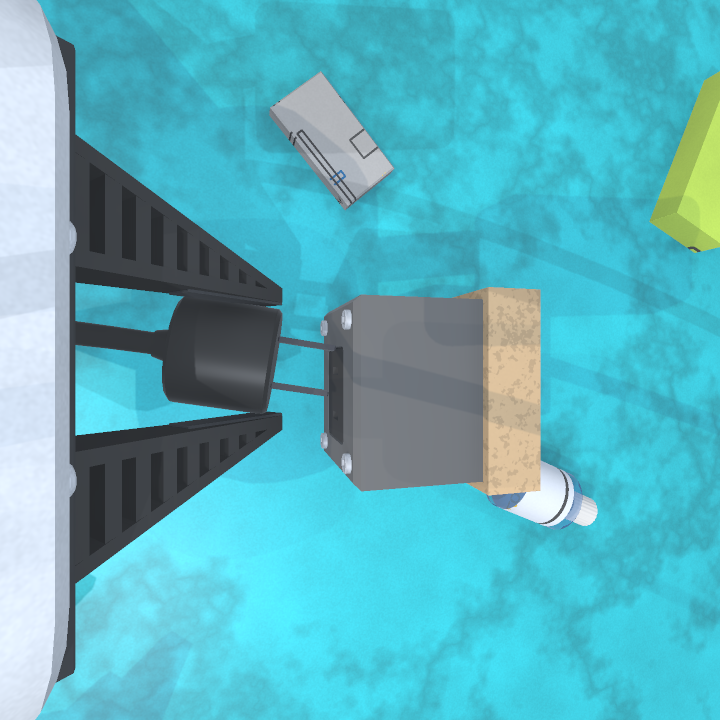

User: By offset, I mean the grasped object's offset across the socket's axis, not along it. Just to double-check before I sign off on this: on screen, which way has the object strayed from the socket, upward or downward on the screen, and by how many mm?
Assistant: Upward, 6.3 mm
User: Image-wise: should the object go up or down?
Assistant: Down
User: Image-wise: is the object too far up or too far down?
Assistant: Too far up
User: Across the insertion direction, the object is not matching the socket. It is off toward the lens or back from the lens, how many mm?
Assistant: Toward the lens, 2.1 mm.
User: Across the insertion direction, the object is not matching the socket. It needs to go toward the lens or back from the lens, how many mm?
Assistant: Back from the lens, 2.1 mm.
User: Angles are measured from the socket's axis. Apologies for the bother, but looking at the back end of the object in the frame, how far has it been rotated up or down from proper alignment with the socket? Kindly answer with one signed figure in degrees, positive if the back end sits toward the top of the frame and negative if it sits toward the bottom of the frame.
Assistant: +9°
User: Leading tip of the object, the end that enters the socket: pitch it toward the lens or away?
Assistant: Away
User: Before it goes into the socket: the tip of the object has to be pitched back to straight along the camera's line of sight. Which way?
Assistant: Away from the lens
